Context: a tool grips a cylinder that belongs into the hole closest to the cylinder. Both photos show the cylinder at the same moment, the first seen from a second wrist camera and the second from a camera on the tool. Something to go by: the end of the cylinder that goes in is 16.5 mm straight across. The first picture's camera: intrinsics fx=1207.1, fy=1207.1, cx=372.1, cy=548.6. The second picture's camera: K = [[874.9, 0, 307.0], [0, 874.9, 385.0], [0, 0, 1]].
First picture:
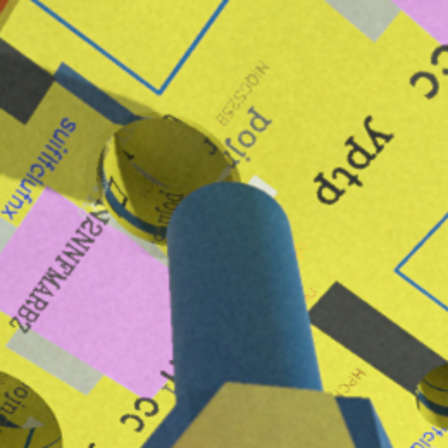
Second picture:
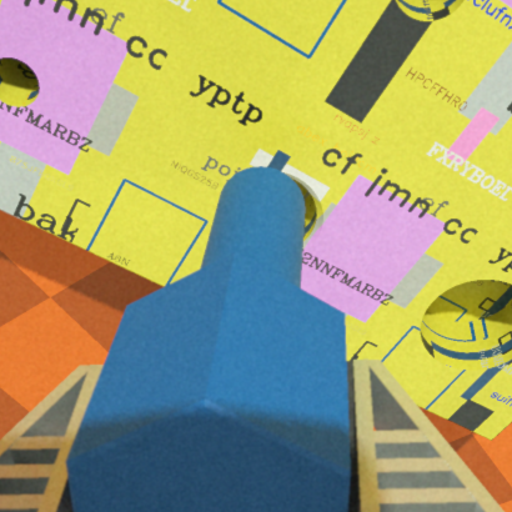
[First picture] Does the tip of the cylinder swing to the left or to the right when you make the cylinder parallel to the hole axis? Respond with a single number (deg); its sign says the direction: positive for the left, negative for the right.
-9
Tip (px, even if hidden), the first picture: [228, 232]
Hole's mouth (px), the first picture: [164, 189]
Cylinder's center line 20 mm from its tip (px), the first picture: [239, 313]
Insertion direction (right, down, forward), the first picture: [0.01, -0.68, 0.73]
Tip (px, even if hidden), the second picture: [262, 204]
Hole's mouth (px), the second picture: [270, 217]
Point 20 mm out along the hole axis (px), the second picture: [266, 273]
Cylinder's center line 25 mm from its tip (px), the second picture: [253, 261]
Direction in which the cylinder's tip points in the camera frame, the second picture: [0.02, -0.56, 0.83]
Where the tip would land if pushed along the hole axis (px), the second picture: [265, 174]
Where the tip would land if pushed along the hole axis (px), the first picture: [236, 192]
